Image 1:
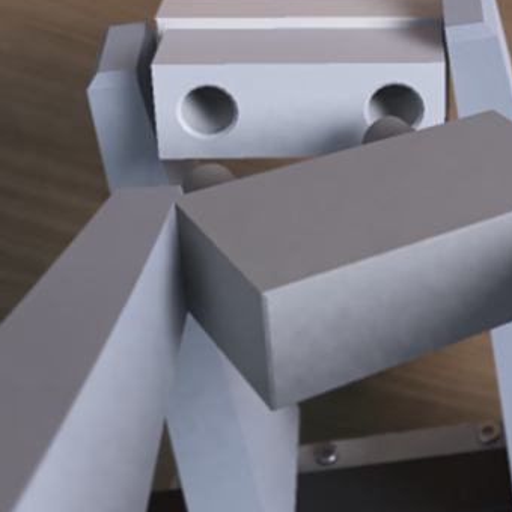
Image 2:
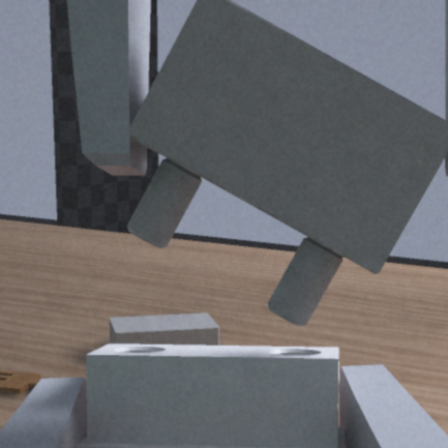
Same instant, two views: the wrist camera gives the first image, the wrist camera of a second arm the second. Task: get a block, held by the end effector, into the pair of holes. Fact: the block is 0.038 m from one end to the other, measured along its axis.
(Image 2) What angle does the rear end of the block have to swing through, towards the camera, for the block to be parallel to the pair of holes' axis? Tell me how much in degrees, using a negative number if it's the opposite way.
-4
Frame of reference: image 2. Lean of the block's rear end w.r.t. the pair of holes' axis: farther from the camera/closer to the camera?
Closer
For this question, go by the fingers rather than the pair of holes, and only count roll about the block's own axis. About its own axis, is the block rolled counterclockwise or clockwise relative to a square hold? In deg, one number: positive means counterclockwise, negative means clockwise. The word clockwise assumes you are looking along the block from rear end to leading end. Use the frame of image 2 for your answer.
0
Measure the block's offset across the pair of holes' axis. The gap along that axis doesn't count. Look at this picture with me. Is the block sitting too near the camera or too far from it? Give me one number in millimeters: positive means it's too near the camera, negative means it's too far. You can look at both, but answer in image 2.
+2.1 mm
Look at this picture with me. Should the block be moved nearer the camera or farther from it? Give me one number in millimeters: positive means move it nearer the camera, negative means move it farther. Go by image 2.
-2.1 mm
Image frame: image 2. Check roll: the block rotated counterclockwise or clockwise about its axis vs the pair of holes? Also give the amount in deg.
2 deg counterclockwise
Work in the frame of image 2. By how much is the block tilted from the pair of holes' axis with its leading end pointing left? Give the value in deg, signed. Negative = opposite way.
+29
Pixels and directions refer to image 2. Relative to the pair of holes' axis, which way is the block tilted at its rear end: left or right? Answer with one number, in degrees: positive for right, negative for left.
+29
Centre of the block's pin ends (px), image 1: x=297, y=162
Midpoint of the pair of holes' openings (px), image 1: x=301, y=111
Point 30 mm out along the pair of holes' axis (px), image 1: x=289, y=213
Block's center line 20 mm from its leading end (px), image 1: x=370, y=224
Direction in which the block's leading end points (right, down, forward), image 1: [-0.55, -0.34, 0.76]
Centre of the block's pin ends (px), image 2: x=215, y=278
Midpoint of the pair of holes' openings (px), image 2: x=217, y=350
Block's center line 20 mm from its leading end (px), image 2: x=275, y=168
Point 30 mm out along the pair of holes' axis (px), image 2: x=217, y=166
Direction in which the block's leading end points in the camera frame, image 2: [-0.48, 0.87, 0.10]
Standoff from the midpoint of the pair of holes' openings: 12.0 mm
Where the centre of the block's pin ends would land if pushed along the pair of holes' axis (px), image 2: x=215, y=352
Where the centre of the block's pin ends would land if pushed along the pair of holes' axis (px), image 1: x=301, y=125
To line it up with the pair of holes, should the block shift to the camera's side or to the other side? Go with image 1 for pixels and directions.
the camera's side
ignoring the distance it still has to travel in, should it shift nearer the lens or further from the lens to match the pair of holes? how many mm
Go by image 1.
nearer the lens, 2.1 mm
